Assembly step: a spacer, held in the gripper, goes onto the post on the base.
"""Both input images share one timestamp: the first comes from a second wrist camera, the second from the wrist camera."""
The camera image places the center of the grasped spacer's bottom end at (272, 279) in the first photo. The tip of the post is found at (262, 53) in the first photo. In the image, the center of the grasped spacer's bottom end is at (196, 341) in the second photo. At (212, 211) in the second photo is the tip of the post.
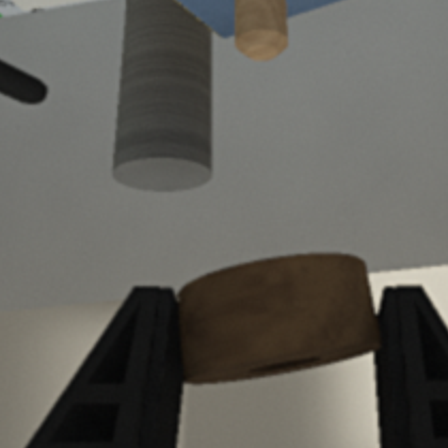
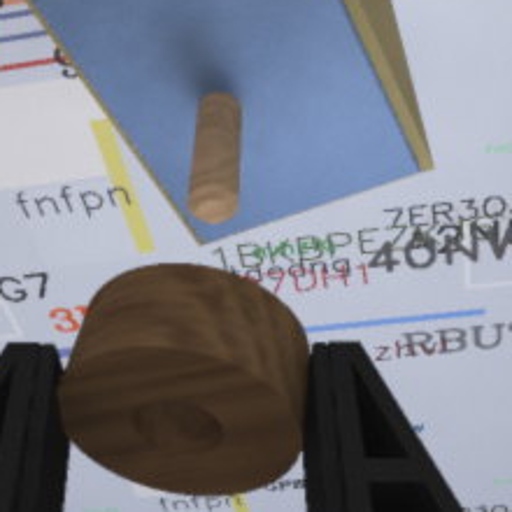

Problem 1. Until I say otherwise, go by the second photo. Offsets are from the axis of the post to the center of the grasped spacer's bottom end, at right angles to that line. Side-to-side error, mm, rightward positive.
-0.7 mm
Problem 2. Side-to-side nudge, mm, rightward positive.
0.7 mm
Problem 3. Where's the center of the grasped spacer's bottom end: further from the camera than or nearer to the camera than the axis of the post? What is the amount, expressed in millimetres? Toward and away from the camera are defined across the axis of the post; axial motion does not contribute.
8.3 mm nearer
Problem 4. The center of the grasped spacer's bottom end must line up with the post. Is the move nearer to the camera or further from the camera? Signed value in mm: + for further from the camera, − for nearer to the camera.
8.3
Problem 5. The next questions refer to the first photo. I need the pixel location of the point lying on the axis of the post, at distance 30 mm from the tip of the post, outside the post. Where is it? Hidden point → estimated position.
(268, 268)
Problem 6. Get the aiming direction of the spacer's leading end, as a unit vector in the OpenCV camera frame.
[-0.17, -0.88, 0.43]
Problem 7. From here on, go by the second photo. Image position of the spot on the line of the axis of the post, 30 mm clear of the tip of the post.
(198, 390)
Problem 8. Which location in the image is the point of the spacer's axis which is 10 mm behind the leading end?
(178, 421)
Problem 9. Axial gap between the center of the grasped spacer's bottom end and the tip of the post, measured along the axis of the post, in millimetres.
29.6 mm
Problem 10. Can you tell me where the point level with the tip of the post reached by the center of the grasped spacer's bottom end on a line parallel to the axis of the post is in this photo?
(210, 167)
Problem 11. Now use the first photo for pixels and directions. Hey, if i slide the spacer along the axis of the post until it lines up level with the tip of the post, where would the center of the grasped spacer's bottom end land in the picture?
(266, 81)
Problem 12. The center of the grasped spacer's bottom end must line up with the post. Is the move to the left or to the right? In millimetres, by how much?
0.5 mm left
